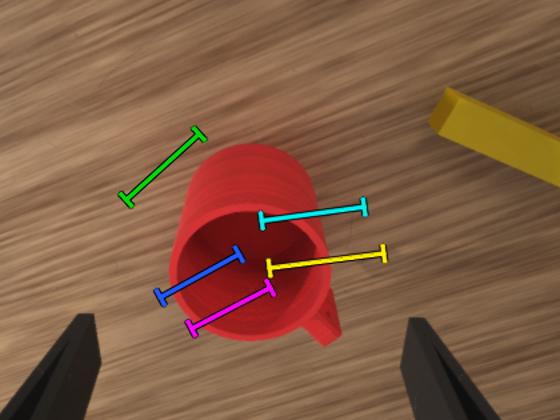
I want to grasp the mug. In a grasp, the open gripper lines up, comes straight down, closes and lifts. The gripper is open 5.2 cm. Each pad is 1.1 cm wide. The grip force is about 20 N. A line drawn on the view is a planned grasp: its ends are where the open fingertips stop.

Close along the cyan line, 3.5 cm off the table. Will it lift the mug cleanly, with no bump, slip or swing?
Yes
